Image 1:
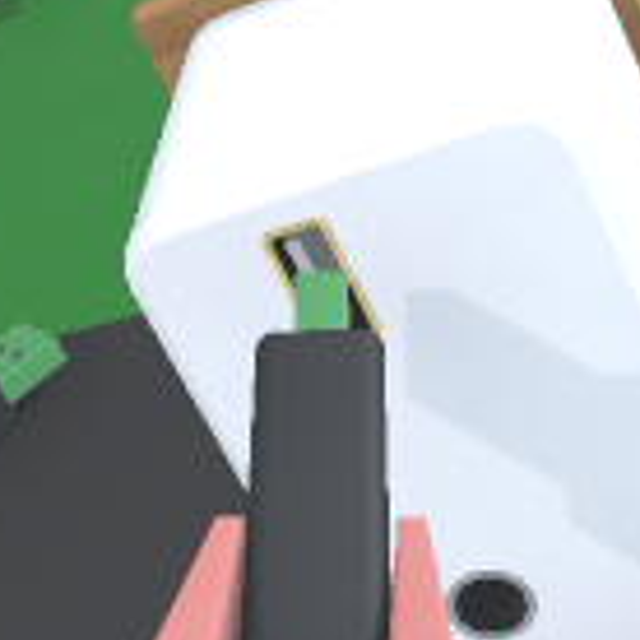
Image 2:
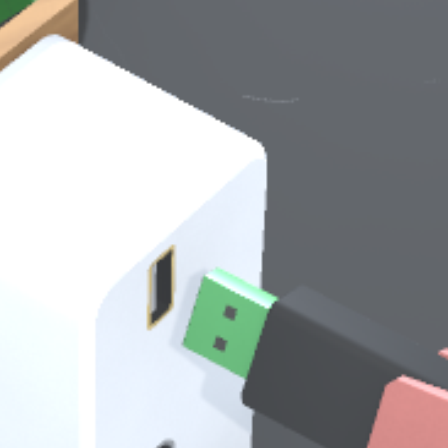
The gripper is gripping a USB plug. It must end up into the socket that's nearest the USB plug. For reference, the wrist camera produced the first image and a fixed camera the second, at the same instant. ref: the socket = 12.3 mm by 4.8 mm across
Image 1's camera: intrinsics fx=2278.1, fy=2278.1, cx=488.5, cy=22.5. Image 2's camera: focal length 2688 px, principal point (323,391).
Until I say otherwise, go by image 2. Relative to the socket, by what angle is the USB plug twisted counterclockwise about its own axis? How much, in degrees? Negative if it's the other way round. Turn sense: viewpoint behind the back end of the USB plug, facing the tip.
-22
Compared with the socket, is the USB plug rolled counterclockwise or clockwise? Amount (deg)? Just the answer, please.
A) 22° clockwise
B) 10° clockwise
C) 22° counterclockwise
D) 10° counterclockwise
A
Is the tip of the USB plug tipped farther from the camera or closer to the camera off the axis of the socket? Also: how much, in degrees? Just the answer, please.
5° closer
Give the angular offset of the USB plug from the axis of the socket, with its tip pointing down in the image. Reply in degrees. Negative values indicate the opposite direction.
+2
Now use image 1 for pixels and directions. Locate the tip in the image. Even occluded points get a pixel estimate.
(323,327)
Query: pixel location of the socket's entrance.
(322,286)
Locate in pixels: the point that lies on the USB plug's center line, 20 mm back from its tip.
(322,477)
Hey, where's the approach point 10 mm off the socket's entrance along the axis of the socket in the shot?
(311,352)
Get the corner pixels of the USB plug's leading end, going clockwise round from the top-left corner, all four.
(294,271), (347,269), (351,383), (300,384)
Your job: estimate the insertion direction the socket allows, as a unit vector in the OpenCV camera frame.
[0.03, -0.46, 0.89]
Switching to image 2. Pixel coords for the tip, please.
(199,306)
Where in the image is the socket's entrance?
(161,287)
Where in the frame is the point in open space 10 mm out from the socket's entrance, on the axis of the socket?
(216,319)
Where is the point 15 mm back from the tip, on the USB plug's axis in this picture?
(287,352)
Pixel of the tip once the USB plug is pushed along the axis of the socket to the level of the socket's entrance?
(164,286)
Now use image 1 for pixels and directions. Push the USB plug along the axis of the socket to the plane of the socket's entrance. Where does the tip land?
(330,286)
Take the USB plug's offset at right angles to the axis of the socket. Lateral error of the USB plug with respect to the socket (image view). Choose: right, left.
Right
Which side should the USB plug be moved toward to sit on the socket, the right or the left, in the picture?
left
